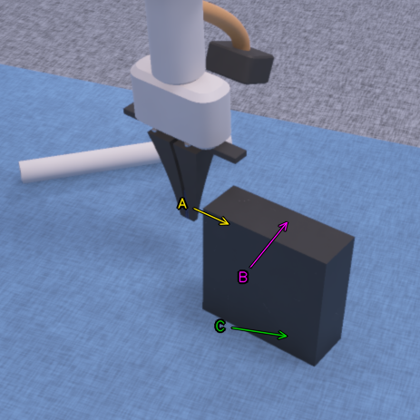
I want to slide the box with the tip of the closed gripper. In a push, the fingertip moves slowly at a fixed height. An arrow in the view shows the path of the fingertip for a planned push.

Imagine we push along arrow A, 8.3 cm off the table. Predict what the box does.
It slides along with almost no turn.
